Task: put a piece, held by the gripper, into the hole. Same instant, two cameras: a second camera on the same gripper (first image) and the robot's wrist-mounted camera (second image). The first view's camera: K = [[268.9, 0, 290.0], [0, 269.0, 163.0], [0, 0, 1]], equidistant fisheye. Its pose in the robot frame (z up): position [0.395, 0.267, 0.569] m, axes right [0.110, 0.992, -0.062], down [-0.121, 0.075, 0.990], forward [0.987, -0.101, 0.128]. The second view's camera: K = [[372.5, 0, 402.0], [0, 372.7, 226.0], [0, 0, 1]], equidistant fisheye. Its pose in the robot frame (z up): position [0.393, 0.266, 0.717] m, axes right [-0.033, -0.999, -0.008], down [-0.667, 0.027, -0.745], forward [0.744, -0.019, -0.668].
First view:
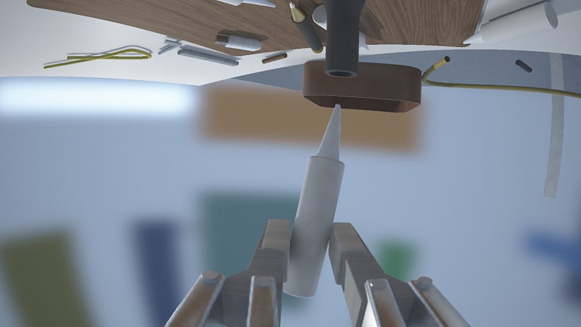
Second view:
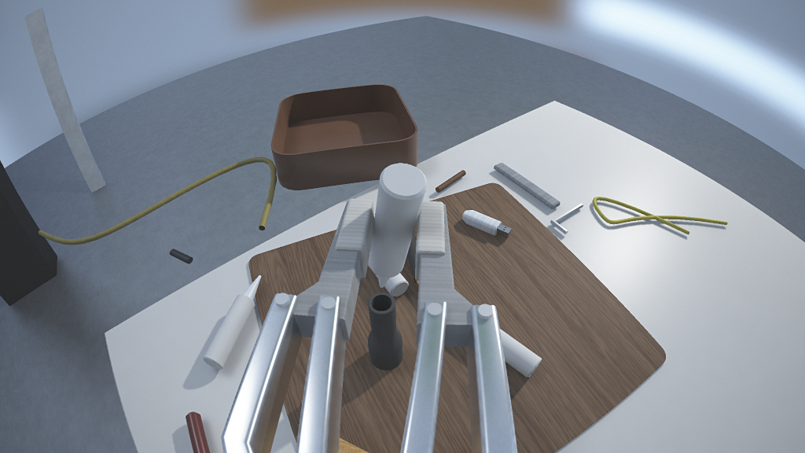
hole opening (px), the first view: x=341, y=74
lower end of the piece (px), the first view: x=338, y=105
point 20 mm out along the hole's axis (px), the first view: x=339, y=115
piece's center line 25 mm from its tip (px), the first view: x=328, y=155
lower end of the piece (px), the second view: x=381, y=285
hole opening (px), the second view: x=381, y=302
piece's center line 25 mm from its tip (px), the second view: x=386, y=265
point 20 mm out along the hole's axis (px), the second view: x=379, y=281
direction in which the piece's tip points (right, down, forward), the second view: [-0.13, 0.55, 0.82]
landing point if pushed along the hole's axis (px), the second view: x=383, y=302
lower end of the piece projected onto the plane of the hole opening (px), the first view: x=339, y=74

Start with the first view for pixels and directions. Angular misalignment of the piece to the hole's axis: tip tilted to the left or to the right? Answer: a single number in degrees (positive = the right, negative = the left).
7

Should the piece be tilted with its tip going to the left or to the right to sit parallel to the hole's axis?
left

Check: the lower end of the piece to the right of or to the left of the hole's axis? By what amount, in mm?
left, 0.8 mm

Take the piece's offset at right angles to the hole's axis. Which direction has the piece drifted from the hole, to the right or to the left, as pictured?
It has drifted to the left.

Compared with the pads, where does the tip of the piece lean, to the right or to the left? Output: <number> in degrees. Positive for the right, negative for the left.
9

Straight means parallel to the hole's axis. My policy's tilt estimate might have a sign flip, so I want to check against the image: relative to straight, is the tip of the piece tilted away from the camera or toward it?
The tip is tilted away from the camera.

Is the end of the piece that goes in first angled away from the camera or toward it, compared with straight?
away

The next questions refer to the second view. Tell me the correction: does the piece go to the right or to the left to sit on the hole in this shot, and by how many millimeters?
To the left, 0.8 millimeters

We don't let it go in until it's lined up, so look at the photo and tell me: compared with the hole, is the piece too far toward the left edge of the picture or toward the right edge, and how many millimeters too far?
Toward the right edge, 0.8 mm
